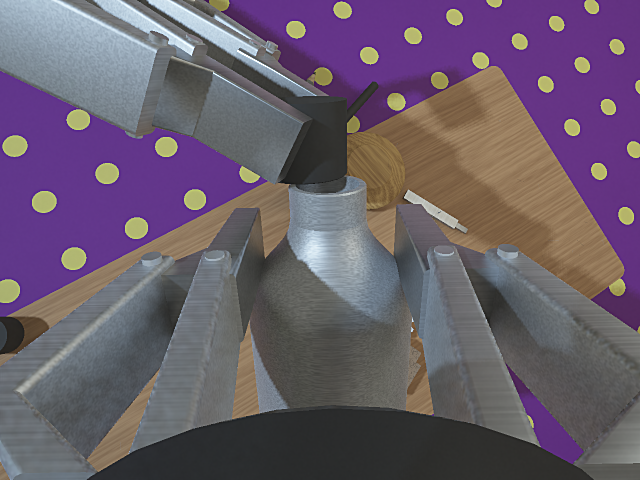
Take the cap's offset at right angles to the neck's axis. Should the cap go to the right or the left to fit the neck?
It should go to the right.
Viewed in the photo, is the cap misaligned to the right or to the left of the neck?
Left
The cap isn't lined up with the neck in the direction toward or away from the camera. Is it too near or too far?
Too far
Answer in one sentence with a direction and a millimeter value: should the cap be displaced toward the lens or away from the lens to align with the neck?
It should be displaced 14 mm toward the lens.
